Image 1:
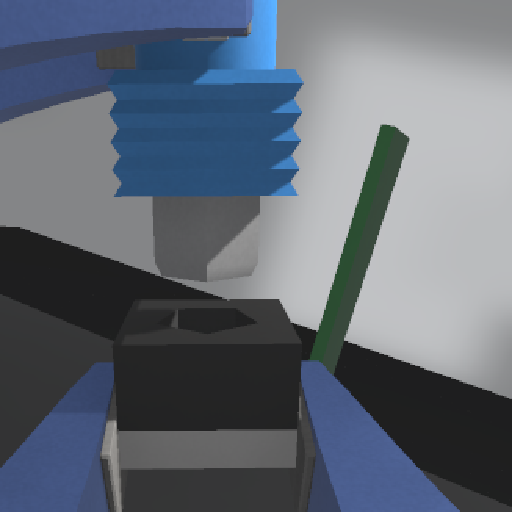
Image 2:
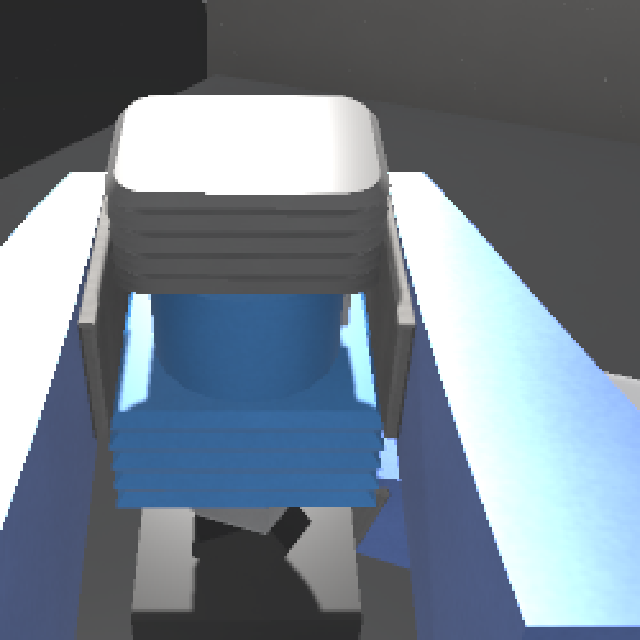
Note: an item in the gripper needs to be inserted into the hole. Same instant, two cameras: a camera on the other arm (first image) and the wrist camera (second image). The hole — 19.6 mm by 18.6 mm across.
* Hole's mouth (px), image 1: (207, 319)
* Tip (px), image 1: (206, 273)
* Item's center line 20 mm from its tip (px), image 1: (205, 161)
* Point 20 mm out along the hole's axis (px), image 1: (206, 213)
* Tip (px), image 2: (246, 486)
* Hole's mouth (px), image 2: (246, 521)
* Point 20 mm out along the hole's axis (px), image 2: (246, 439)
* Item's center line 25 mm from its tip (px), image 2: (247, 372)
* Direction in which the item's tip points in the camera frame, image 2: [-0.01, 0.81, 0.59]
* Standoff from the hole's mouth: 9.0 mm
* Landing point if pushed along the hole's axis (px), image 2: (246, 521)
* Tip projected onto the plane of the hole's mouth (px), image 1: (207, 319)
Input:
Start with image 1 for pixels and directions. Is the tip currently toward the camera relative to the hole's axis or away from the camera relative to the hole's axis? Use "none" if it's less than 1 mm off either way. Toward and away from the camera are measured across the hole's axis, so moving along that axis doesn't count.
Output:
none
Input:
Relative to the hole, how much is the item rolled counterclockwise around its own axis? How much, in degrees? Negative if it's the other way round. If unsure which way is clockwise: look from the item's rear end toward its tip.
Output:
0.0
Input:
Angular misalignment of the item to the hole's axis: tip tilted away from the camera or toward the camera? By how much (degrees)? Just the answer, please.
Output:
0.0°
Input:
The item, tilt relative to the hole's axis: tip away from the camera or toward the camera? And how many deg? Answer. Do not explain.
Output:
0.0°
